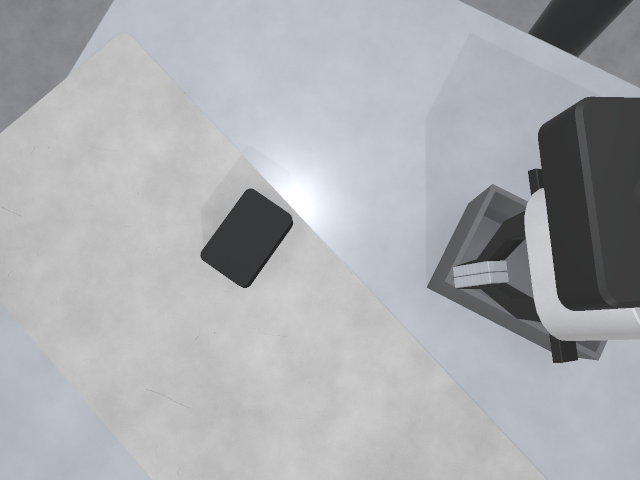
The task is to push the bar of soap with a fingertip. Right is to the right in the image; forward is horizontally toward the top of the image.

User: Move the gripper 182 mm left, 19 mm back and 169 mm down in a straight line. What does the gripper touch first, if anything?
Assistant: Nothing
